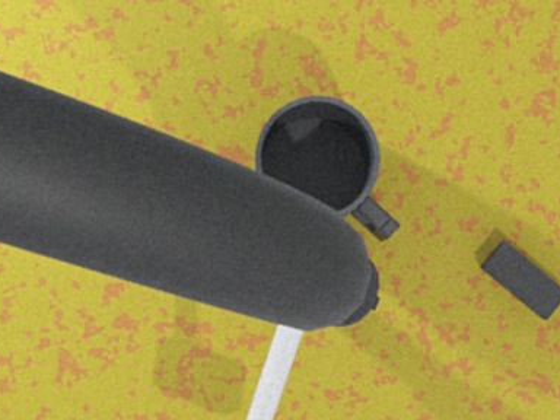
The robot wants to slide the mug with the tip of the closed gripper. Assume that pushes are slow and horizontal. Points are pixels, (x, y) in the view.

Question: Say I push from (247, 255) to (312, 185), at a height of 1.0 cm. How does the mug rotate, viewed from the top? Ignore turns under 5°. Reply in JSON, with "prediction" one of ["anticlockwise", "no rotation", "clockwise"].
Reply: {"prediction": "no rotation"}
